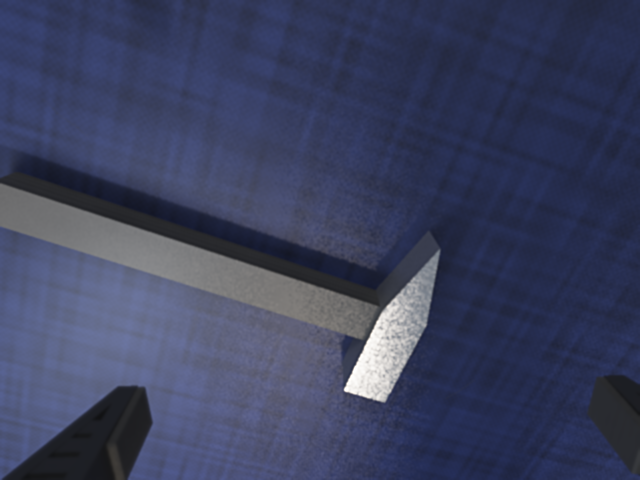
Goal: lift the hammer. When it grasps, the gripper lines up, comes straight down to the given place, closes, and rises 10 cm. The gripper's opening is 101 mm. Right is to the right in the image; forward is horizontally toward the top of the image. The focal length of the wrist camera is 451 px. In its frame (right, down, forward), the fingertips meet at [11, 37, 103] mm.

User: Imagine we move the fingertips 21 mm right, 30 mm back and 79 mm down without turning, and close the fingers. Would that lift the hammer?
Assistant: No

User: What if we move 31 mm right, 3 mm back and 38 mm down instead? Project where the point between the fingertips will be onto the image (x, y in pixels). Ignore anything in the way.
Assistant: [455, 320]

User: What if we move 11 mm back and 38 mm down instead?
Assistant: [356, 341]

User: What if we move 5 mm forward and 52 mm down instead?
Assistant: [353, 276]

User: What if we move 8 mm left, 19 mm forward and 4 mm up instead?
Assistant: [338, 339]

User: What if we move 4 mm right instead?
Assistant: [387, 399]
